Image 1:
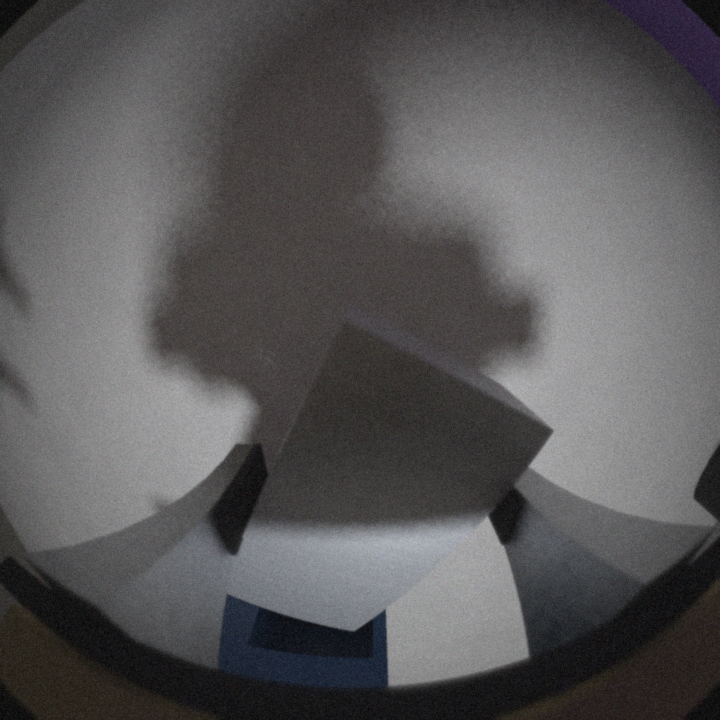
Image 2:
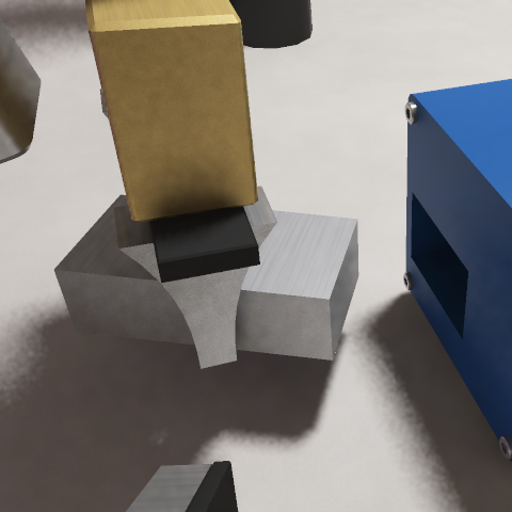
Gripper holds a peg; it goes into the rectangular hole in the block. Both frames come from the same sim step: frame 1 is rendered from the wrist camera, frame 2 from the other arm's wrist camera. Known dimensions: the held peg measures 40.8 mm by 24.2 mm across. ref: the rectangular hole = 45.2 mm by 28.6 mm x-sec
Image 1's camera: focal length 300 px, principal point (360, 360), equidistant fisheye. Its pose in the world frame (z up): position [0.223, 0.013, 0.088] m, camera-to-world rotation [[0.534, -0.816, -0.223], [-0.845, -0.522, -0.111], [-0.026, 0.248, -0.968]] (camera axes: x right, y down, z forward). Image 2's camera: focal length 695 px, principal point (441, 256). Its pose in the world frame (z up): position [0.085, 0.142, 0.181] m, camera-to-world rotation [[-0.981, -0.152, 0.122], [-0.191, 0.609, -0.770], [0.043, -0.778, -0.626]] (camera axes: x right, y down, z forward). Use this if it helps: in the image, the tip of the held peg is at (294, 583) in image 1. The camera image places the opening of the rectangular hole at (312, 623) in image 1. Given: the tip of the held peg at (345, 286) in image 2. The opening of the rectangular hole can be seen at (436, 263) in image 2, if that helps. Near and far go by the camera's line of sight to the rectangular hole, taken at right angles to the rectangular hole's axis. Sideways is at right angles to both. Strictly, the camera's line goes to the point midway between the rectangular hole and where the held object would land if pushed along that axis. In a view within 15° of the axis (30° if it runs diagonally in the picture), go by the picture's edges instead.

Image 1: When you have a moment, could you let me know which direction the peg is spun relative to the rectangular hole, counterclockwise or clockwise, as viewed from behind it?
Counterclockwise
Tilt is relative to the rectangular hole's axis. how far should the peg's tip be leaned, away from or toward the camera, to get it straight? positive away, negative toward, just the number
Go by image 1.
-14°
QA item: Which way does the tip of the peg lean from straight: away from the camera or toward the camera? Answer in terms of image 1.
The tip leans 14° away from the camera.
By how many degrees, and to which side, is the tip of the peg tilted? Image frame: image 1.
26° to the left
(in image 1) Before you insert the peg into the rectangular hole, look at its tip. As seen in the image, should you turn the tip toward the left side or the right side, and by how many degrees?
The right side, 26 degrees
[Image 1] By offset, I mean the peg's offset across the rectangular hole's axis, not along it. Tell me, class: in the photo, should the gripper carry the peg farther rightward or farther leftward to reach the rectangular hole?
It should carry it farther rightward.
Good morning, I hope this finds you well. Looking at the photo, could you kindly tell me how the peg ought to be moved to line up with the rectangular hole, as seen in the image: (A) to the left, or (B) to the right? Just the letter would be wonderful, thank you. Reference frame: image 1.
B
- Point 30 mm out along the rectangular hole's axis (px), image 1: (299, 585)
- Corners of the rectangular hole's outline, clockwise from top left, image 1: (264, 589), (373, 596), (373, 658), (247, 645)
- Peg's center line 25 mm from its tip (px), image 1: (326, 544)
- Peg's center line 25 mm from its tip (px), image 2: (267, 278)
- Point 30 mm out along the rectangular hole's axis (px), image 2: (349, 284)
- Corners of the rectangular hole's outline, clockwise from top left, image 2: (412, 191), (468, 271), (462, 339), (410, 256)
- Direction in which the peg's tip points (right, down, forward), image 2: [0.99, 0.10, -0.04]
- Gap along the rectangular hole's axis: 31.6 mm
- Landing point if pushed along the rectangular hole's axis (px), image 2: (437, 264)
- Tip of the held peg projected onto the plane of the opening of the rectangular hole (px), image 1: (309, 624)
